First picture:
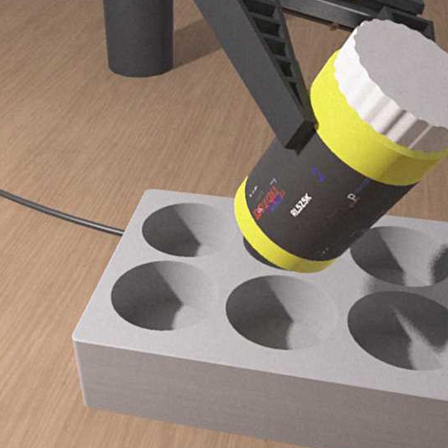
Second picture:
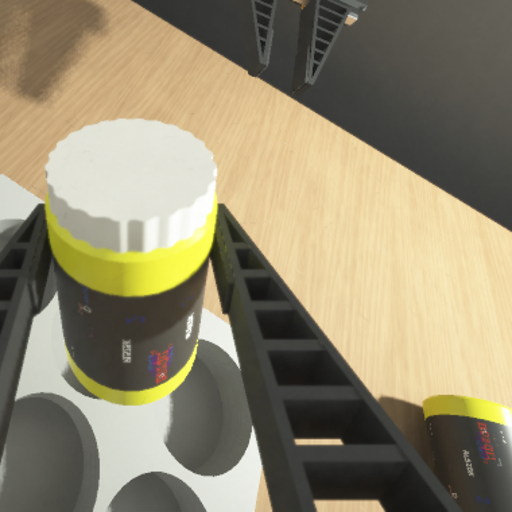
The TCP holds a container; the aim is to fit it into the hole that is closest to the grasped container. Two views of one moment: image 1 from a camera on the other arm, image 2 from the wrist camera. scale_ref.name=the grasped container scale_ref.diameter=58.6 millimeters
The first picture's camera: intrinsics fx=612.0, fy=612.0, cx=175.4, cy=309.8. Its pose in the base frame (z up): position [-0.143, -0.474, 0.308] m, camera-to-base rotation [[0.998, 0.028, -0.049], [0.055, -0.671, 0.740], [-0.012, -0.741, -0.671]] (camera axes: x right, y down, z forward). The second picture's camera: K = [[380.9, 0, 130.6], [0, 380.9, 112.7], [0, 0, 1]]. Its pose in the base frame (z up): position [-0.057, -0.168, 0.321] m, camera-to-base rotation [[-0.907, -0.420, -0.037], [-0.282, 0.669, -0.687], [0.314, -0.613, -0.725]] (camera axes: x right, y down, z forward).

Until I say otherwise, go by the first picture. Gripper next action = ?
Tilt the container's rear end 25 degrees left and 12 degrees farther from the camera, pivoting on its leading end. Move the container 3.1 mm right and 7.9 mm closer to the camera. Then slide it straight in.
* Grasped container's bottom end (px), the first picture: (286, 224)
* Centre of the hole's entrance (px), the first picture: (281, 310)
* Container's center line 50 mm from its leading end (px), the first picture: (345, 155)
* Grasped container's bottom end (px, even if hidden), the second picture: (131, 333)
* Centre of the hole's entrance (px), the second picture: (104, 333)
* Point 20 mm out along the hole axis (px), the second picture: (114, 325)
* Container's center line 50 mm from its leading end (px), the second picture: (131, 255)
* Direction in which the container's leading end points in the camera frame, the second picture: [0.00, 0.88, 0.48]
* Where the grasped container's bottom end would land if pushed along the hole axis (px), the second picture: (102, 350)
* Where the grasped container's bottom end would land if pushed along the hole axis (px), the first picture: (276, 299)
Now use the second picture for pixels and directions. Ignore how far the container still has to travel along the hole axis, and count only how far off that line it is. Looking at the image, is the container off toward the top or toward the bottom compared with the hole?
It's off toward the bottom of the image.
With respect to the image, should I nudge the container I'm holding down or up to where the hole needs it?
up
